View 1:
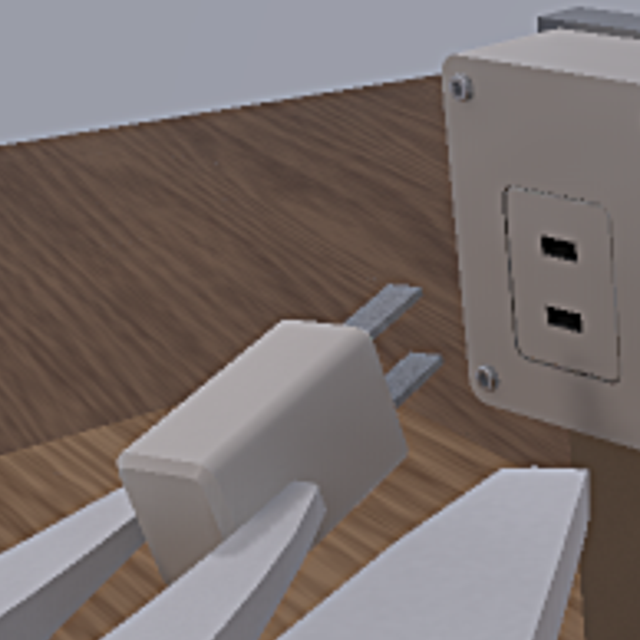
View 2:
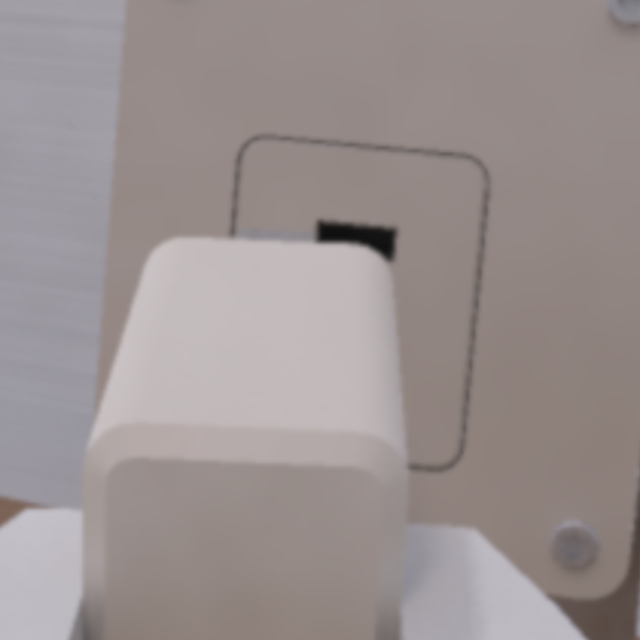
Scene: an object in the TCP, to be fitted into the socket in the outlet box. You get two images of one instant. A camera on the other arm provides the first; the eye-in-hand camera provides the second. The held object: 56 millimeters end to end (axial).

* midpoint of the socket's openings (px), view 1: [561, 284]
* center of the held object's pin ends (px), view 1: [418, 322]
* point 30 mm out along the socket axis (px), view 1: [427, 336]
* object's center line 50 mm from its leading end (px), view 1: [211, 509]
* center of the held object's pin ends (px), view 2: [273, 309]
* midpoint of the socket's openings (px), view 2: [349, 303]
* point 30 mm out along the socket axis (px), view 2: [289, 334]
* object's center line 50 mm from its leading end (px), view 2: [244, 583]
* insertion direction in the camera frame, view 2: [0.18, -0.09, 0.98]
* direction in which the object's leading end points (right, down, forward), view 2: [0.00, -0.33, 0.95]
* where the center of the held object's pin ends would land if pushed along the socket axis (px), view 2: [337, 281]
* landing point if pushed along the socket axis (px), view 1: [554, 271]
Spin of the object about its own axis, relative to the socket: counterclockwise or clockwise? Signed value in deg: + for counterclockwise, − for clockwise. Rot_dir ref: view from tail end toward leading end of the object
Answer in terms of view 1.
1
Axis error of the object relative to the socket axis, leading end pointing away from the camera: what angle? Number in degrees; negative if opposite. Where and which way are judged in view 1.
5
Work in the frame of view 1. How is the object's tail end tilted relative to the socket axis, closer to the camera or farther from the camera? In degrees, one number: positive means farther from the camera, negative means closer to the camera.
-5
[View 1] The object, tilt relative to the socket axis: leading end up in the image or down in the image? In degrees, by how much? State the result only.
up, 16°
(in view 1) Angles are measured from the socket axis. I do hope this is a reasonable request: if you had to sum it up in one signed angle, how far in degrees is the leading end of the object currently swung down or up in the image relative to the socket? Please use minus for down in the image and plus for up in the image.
+16°
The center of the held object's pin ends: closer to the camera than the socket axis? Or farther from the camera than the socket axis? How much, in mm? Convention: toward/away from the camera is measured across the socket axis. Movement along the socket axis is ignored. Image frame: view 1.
farther, 0.5 mm
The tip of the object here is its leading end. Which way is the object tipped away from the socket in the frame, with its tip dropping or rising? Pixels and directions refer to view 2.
rising
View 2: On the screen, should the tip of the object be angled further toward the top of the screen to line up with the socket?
No
